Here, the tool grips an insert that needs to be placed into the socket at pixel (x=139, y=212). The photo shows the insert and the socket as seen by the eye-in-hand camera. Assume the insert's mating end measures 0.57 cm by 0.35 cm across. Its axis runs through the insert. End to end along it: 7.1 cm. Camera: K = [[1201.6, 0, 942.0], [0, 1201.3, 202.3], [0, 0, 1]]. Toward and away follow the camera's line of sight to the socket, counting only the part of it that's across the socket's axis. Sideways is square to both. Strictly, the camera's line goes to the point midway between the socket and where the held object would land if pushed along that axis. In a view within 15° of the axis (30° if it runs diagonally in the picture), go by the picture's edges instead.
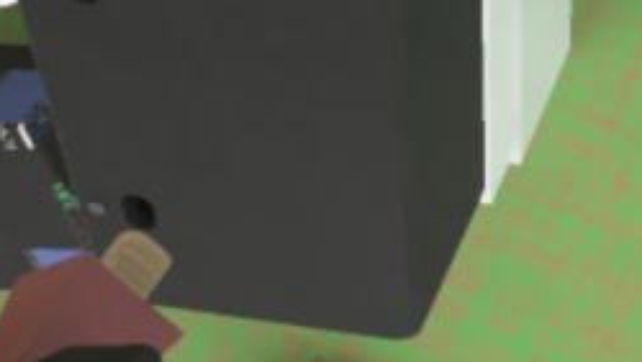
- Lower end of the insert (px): (145, 249)
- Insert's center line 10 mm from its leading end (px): (95, 317)
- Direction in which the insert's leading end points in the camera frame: [-0.01, -0.64, 0.77]
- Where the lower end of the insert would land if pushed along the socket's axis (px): (227, 140)

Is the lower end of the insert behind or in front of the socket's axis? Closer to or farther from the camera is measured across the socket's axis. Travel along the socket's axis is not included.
In front

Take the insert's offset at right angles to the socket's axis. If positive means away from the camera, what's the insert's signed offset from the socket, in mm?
-18.5 mm

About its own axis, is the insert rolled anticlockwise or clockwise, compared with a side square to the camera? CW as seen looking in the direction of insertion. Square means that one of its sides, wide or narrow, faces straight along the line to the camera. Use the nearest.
Clockwise

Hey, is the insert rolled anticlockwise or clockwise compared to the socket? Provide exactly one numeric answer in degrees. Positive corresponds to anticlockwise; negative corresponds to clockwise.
36
